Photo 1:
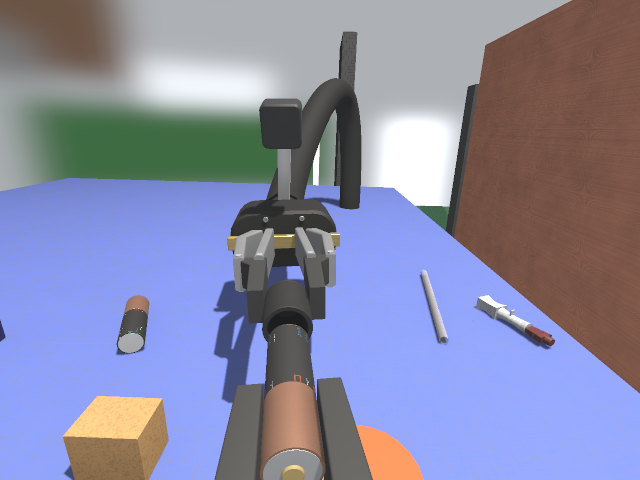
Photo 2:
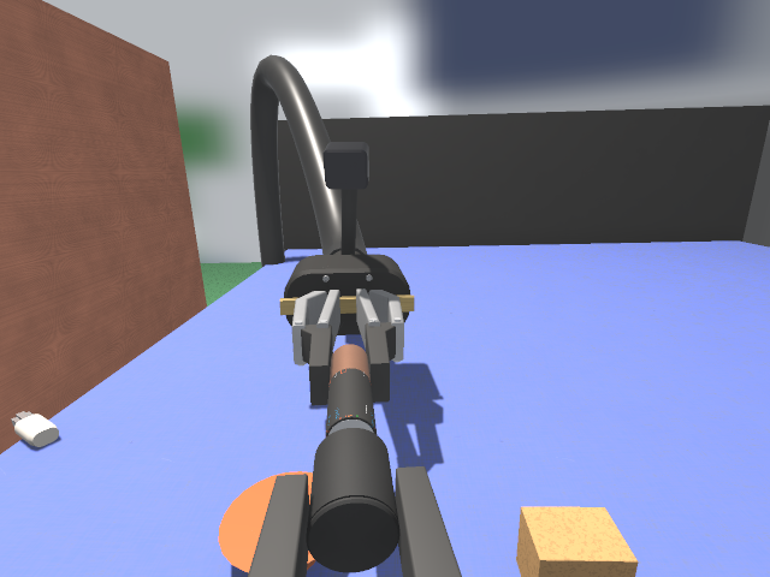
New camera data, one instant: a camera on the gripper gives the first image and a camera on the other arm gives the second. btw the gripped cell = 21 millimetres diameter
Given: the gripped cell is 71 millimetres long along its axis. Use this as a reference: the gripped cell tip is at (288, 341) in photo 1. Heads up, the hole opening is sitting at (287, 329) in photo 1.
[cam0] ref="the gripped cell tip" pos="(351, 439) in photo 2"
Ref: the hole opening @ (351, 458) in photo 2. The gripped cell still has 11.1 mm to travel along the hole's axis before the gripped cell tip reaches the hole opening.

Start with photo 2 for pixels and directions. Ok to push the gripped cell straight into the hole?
Yes. It's lined up and straight, so push it straight in.

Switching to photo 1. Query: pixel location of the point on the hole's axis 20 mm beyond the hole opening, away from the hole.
(288, 352)

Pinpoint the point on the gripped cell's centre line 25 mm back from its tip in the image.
(289, 374)

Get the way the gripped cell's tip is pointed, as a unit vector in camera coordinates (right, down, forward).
[-0.11, -0.31, 0.94]

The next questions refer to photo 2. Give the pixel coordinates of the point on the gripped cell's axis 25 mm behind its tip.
(350, 405)

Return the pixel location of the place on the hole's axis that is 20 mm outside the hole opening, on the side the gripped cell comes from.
(351, 426)

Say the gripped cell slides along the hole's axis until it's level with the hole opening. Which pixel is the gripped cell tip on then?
(351, 458)

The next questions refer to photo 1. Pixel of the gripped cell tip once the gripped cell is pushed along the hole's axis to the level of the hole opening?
(287, 329)
